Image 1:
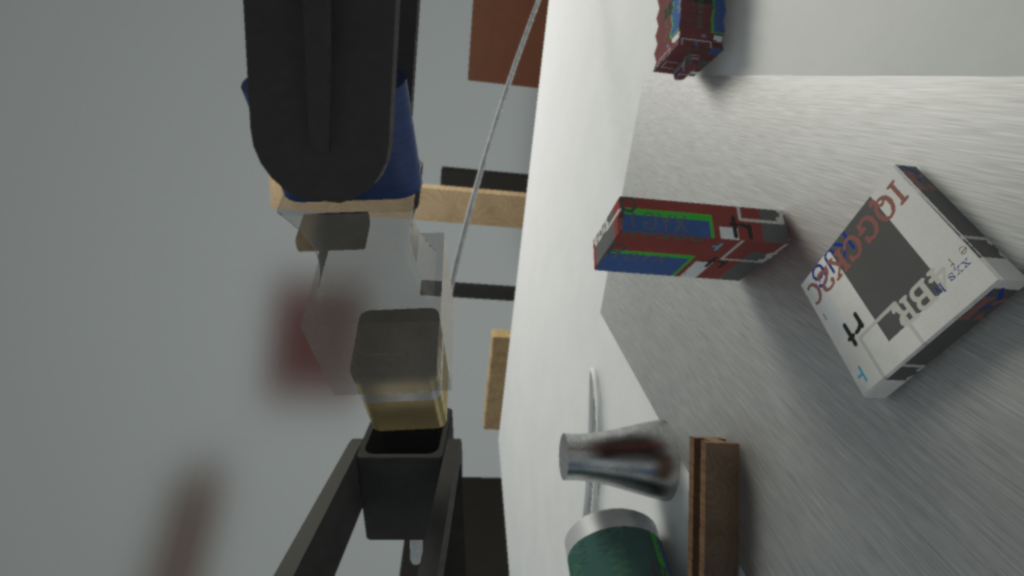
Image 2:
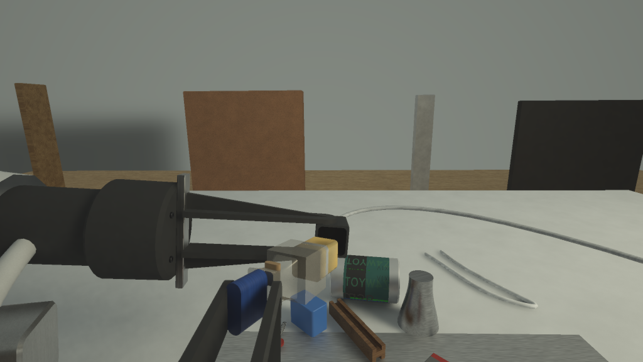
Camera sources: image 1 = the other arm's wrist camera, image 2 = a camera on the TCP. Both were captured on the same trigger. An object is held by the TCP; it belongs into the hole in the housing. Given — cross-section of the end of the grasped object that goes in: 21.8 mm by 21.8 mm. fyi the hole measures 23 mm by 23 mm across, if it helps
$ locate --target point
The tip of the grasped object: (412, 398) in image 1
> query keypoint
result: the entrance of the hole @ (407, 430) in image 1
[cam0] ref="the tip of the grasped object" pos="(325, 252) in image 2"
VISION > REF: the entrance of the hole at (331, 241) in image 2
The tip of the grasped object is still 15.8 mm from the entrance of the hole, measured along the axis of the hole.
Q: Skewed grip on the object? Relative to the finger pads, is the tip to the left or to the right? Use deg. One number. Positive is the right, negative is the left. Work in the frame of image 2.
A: +26.6

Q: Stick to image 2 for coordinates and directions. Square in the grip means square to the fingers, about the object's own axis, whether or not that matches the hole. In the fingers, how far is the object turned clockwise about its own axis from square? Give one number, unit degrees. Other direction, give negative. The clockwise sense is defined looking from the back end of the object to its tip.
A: +0.3

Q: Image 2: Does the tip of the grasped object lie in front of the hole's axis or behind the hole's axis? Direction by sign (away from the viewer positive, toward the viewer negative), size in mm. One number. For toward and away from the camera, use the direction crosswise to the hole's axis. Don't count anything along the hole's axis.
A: +2.8

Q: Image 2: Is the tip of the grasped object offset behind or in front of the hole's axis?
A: Behind

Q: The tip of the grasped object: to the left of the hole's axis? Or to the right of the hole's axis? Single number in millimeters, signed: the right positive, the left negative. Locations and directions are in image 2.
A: -5.9

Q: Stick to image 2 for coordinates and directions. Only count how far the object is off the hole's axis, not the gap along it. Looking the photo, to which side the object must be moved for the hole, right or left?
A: Right

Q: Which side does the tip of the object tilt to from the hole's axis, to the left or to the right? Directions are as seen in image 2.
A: Right

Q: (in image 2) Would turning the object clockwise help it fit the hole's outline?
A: Yes.

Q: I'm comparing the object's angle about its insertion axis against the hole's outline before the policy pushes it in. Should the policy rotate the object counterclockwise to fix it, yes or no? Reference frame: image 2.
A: No.

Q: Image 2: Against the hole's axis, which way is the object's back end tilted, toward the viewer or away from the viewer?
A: Toward

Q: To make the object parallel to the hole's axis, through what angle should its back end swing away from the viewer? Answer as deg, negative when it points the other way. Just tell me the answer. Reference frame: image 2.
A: +4.4
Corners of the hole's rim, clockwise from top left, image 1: (380, 410), (446, 410), (437, 453), (362, 453)
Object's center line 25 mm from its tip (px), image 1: (399, 350)
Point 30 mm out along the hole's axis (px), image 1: (400, 348)
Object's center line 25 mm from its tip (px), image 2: (309, 262)
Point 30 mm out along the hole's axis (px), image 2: (333, 254)
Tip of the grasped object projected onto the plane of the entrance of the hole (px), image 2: (324, 245)
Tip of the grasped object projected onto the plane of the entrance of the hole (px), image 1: (415, 441)

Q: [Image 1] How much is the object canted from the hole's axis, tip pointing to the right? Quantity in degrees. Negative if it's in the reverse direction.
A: +5.8
